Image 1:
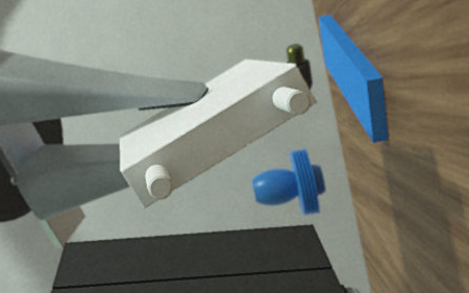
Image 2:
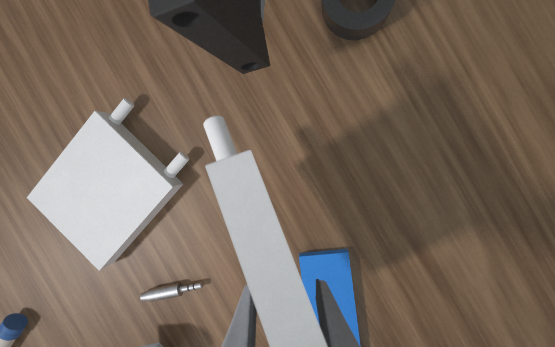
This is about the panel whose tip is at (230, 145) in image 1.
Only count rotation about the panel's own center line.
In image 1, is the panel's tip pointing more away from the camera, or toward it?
Toward
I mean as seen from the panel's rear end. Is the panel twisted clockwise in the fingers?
Yes
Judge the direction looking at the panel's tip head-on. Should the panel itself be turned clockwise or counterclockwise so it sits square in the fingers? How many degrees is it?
Clockwise, 6 degrees
